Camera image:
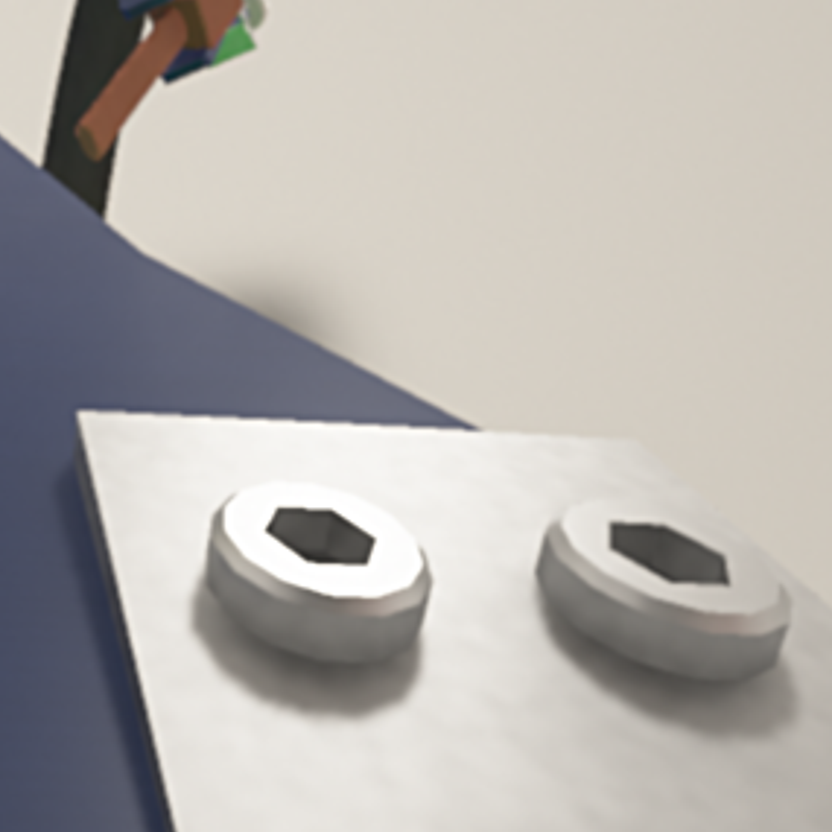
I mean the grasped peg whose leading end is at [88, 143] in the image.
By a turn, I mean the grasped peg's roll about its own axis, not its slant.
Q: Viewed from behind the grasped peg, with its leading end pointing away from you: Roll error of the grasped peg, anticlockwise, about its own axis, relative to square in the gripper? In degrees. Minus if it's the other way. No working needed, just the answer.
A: 13
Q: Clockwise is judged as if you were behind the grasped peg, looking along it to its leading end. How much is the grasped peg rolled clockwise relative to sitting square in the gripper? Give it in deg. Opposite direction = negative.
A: -13
